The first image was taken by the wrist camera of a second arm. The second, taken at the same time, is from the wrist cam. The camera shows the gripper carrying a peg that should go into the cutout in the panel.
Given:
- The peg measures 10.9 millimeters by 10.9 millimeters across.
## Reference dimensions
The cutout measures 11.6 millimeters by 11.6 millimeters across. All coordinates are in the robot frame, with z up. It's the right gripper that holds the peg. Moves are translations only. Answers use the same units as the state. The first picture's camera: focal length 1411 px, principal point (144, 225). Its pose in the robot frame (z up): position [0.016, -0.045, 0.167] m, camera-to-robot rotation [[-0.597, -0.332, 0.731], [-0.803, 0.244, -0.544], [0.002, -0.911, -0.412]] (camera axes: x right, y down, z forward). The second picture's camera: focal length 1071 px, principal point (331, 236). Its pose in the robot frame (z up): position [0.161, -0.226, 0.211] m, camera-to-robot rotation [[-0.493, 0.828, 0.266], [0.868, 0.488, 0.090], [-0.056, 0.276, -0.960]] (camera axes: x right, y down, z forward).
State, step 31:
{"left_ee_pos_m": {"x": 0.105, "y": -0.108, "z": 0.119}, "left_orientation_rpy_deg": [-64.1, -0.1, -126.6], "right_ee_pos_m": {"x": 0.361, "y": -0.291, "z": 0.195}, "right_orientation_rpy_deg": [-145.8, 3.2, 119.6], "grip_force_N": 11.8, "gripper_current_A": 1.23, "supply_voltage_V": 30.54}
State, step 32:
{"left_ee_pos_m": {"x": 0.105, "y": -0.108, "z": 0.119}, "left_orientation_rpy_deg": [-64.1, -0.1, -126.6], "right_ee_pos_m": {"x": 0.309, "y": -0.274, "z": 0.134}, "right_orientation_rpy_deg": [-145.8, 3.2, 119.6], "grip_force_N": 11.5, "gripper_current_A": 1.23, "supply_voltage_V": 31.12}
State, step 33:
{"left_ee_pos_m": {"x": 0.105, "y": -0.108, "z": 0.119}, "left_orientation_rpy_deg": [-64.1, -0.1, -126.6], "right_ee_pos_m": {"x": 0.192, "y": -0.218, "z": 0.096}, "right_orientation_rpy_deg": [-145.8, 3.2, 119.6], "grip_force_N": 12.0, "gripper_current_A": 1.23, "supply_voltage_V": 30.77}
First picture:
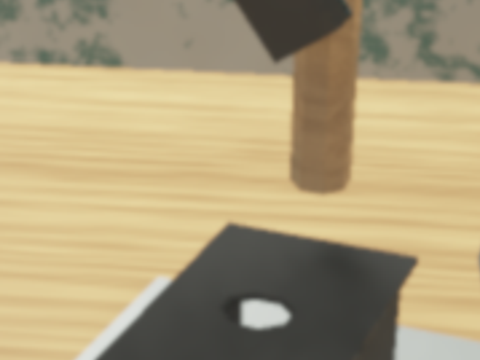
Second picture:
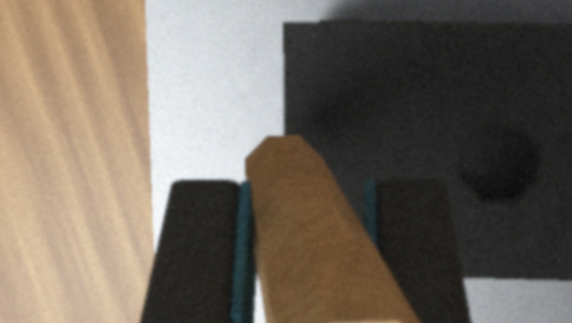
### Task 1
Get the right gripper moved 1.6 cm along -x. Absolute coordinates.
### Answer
{"x": 0.176, "y": -0.218, "z": 0.096}
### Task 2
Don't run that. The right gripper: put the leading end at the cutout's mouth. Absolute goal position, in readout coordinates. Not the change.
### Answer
{"x": 0.177, "y": -0.190, "z": 0.083}
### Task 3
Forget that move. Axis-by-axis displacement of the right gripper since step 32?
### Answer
{"x": -0.117, "y": 0.056, "z": -0.038}
